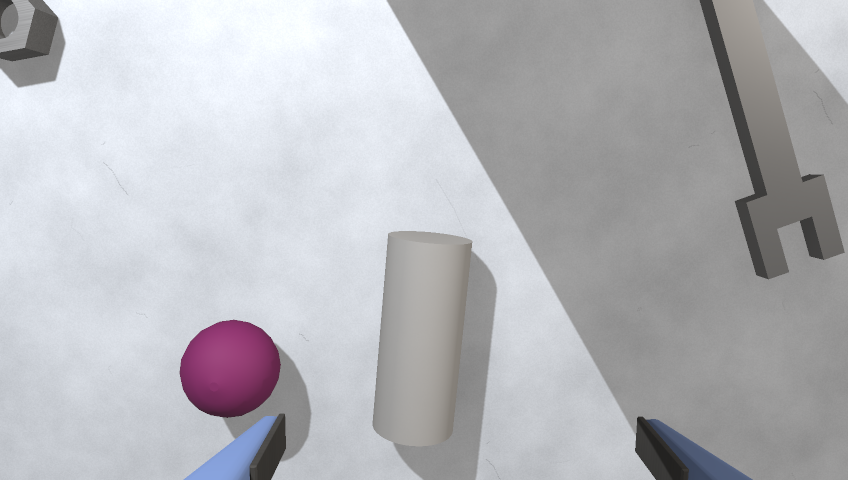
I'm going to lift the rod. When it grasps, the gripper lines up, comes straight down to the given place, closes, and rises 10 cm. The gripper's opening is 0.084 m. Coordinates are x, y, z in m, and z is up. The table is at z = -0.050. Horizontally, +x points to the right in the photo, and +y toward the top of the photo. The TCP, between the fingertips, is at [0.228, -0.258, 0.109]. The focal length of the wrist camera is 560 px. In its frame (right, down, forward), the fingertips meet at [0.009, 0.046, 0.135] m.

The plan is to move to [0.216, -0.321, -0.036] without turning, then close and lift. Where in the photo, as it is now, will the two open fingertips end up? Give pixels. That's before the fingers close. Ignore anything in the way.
[332, 412] and [497, 414]

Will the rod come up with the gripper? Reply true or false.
true
